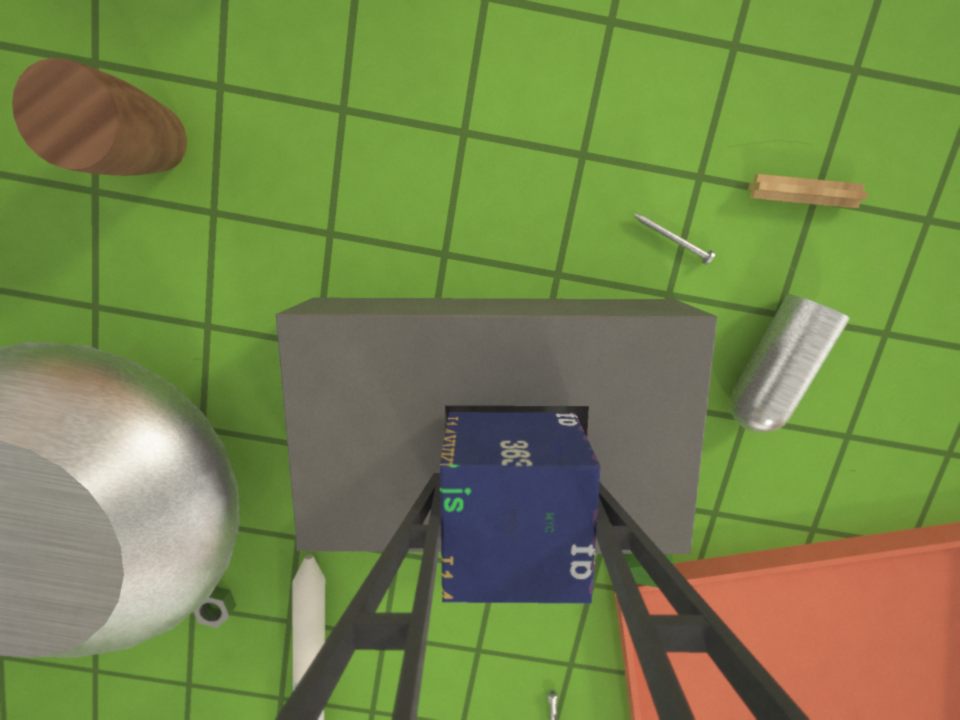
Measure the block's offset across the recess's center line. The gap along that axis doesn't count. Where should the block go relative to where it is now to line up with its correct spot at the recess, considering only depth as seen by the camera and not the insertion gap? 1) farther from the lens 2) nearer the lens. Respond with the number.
1
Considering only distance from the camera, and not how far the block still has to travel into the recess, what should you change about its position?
Move it farther from the camera
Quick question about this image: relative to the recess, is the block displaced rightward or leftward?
It's displaced leftward.
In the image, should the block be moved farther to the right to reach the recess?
Yes
